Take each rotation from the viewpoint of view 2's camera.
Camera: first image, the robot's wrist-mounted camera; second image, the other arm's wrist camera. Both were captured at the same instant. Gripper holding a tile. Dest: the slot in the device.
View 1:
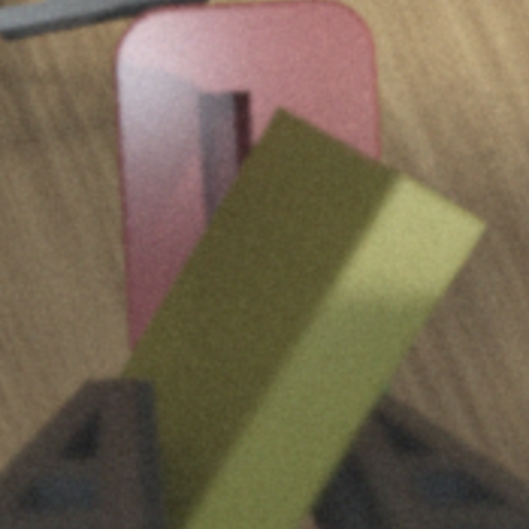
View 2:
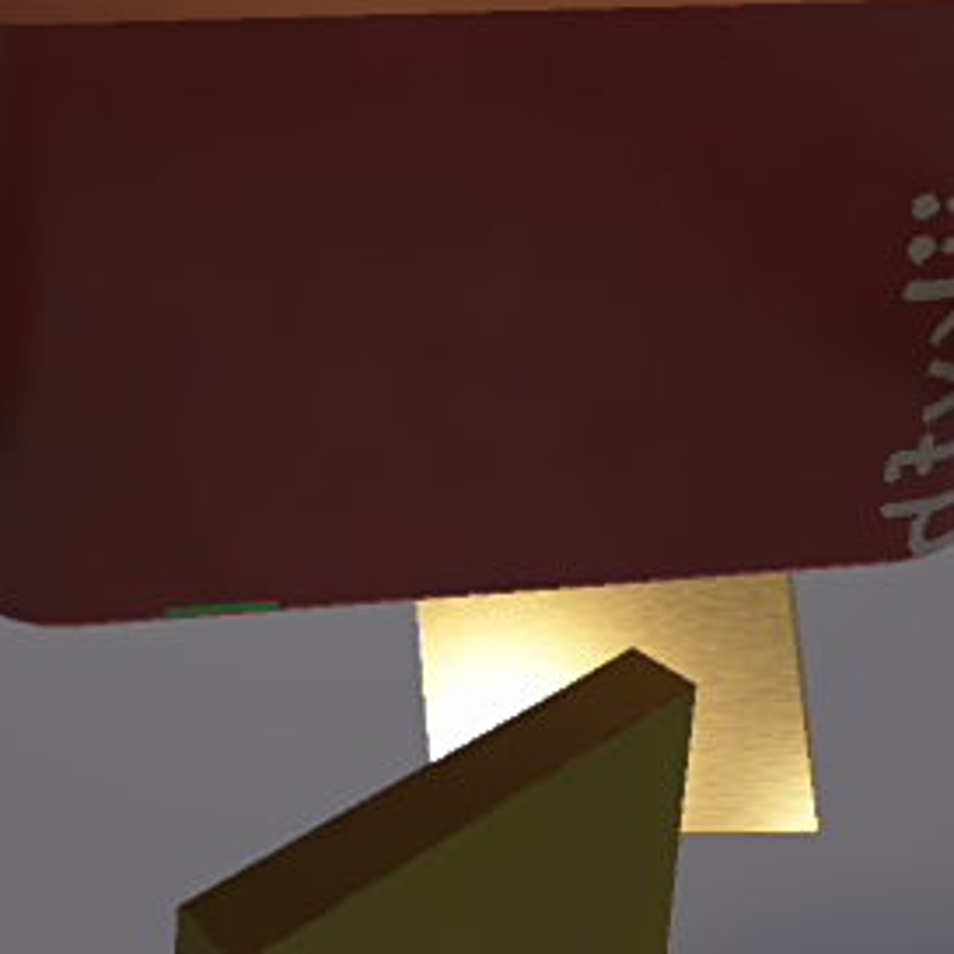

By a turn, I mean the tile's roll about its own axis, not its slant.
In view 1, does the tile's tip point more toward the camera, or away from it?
Away
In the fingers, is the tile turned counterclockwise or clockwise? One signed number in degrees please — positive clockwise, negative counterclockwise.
-31
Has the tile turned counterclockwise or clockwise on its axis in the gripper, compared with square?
Counterclockwise
